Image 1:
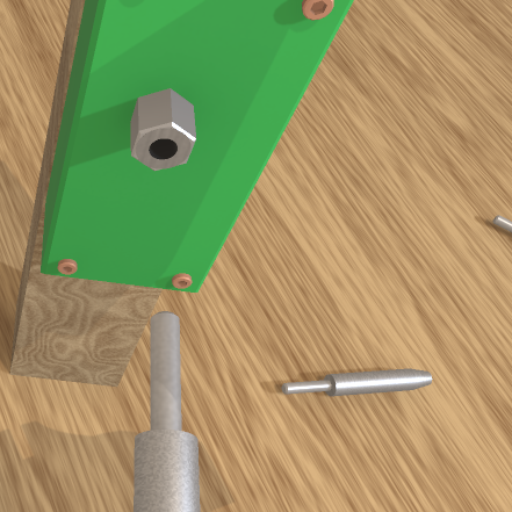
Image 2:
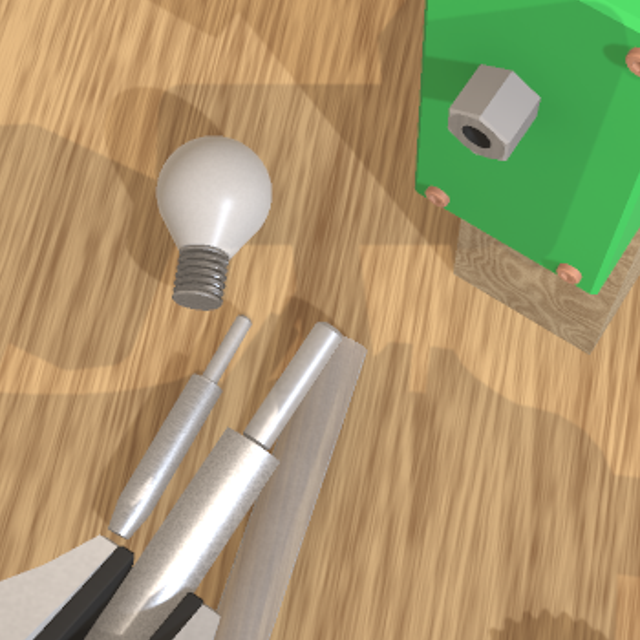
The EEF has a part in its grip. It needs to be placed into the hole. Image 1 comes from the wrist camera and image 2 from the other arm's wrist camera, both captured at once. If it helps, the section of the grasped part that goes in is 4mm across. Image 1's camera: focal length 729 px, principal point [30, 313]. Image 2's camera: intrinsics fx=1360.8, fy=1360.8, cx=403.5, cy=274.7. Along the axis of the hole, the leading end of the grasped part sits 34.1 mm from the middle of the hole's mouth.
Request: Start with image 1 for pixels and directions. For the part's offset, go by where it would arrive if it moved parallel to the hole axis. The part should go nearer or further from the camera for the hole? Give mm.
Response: Further, 0.9 mm.
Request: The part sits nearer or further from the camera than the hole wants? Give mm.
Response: Nearer, 0.9 mm.
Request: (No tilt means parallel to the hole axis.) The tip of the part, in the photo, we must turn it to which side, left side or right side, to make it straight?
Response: left
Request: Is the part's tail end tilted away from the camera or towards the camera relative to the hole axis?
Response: Away
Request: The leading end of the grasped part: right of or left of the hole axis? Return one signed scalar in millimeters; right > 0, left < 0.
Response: -0.9
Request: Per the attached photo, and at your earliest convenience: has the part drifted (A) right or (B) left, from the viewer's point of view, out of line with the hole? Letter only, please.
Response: B
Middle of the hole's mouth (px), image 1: [163, 149]
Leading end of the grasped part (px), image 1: [164, 315]
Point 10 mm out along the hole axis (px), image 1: [165, 193]
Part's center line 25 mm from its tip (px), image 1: [166, 494]
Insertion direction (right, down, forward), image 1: [0.07, -0.83, 0.56]
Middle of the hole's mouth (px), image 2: [476, 136]
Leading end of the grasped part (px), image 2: [331, 327]
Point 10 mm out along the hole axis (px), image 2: [437, 192]
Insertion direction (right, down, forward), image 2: [0.54, -0.78, 0.32]
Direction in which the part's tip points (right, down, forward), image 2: [0.54, -0.81, 0.22]
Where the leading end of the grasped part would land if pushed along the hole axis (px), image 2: [469, 130]
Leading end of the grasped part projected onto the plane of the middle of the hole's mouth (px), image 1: [157, 145]
